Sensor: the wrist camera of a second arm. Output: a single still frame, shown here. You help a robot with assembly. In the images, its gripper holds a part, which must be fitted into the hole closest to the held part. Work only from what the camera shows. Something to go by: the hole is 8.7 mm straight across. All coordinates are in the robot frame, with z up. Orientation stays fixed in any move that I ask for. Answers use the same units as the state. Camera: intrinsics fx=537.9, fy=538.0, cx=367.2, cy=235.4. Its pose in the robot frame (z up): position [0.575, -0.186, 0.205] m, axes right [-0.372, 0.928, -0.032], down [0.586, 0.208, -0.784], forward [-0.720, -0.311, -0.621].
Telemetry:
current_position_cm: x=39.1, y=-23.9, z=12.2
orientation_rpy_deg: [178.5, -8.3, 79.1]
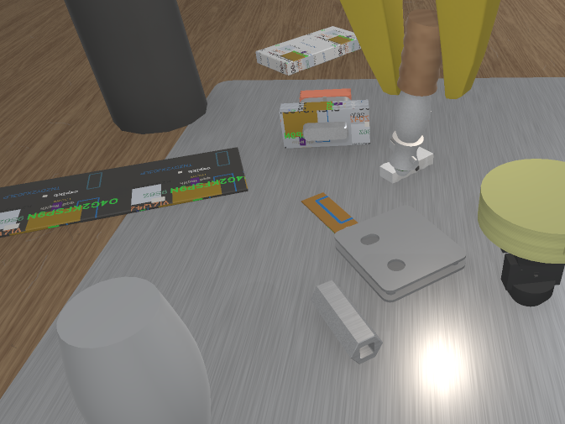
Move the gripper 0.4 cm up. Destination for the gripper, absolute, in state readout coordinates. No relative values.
x=39.1, y=-23.9, z=12.6
